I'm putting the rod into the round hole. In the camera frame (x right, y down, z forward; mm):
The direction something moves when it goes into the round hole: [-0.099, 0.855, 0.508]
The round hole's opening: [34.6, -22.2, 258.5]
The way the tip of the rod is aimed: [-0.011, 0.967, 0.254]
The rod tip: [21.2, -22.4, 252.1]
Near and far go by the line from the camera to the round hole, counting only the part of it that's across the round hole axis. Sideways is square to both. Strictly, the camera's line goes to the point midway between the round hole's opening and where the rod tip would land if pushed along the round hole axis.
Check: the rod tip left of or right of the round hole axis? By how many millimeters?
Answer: left, 12.6 mm
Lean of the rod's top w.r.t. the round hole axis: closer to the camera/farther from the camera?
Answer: farther
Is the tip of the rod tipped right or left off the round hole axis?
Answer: right
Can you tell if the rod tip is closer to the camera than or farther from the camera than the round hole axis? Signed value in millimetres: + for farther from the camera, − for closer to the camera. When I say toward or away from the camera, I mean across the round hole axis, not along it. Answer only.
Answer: -7.6
